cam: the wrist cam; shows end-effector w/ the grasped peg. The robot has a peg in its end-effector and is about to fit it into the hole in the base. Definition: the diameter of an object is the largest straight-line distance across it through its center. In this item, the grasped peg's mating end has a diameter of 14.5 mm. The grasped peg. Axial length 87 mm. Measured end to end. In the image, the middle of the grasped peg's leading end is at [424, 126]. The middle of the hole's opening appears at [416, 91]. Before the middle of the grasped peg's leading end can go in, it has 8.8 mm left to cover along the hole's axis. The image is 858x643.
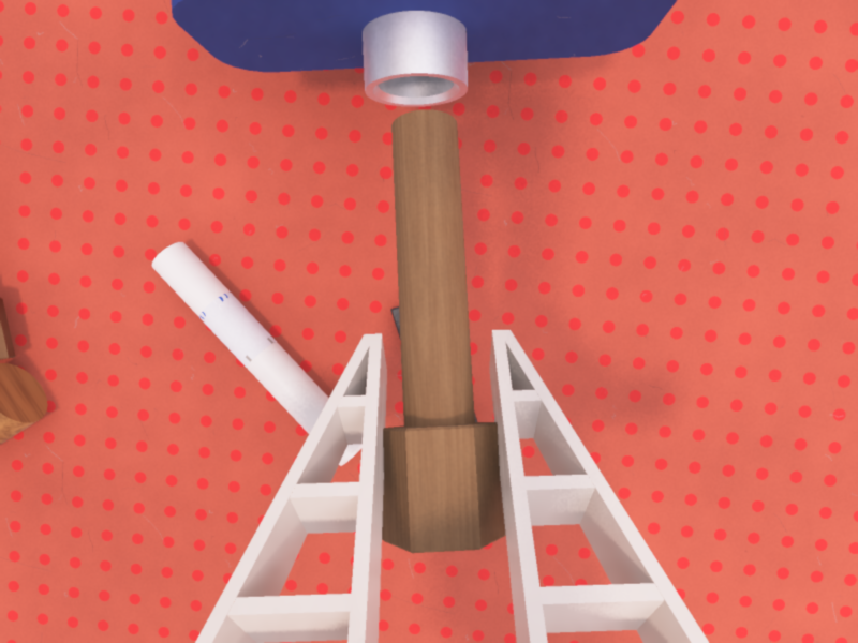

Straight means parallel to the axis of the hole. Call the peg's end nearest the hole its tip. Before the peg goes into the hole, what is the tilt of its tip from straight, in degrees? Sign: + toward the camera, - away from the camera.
-13°
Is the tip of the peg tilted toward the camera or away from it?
away
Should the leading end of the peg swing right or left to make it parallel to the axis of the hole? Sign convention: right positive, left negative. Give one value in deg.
1
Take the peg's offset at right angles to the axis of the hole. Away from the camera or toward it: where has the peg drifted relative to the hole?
Toward it
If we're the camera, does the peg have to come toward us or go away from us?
away from us
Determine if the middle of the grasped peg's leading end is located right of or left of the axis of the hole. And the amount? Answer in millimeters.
1.5 mm right
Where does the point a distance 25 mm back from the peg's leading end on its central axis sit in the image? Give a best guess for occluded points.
[429, 235]
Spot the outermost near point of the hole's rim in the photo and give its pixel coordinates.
[415, 78]
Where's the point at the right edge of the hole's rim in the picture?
[453, 90]
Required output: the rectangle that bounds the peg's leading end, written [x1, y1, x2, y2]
[391, 109, 457, 141]
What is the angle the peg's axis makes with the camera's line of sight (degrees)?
63
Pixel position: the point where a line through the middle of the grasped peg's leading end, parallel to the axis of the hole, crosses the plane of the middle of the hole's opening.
[423, 85]
